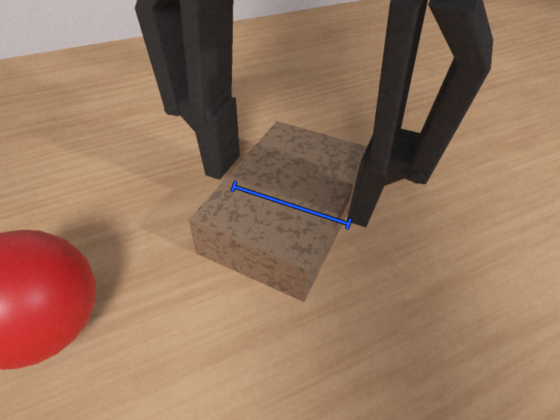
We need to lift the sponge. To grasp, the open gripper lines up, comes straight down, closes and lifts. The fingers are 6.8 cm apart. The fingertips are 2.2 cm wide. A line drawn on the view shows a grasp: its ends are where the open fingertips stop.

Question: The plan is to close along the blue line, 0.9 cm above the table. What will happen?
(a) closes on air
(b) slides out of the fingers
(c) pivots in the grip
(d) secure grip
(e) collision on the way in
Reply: d
